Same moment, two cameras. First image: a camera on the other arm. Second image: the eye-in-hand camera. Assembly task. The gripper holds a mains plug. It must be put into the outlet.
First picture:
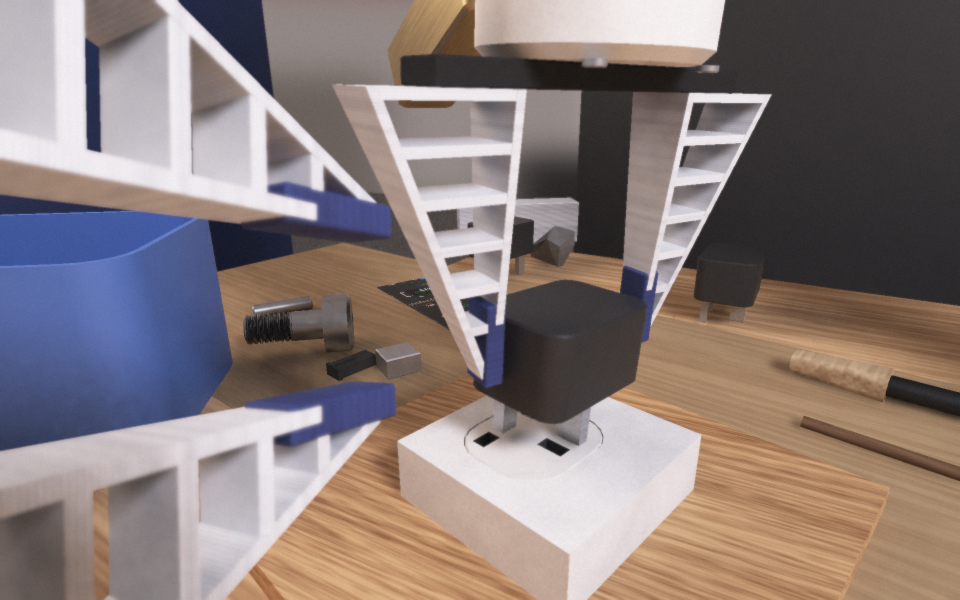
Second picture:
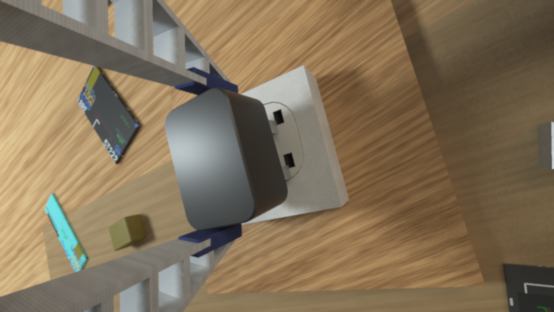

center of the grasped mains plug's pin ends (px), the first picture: [551, 428]
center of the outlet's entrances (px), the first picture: [533, 437]
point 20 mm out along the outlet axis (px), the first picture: [535, 378]
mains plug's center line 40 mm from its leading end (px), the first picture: [565, 306]
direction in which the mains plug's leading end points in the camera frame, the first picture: [-0.06, 0.95, 0.32]
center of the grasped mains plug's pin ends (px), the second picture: [264, 155]
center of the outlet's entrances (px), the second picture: [267, 144]
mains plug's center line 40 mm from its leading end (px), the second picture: [206, 161]
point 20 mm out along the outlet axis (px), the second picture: [244, 141]
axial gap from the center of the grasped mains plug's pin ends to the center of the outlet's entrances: 1.4 mm
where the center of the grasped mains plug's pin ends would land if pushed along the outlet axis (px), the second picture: [265, 155]
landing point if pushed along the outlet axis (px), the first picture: [550, 432]
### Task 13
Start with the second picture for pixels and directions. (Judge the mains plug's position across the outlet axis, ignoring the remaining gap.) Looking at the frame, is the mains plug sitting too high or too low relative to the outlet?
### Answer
Too low
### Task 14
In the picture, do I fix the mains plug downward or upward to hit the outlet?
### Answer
Fix it upward in the picture.
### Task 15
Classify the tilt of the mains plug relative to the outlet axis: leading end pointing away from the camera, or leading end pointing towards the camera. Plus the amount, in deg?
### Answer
towards, 1°
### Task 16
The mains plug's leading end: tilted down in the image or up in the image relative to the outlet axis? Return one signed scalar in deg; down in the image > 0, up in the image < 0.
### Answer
-4
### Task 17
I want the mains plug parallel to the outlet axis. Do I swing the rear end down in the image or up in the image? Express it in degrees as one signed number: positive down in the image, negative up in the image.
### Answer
-4
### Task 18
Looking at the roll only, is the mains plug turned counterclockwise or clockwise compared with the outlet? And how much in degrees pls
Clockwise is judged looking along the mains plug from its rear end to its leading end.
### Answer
counterclockwise, 1°
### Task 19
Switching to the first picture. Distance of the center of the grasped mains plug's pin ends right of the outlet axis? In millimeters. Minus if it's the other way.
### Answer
5.1
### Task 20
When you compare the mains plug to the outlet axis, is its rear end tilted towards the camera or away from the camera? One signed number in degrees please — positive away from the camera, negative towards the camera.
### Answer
1
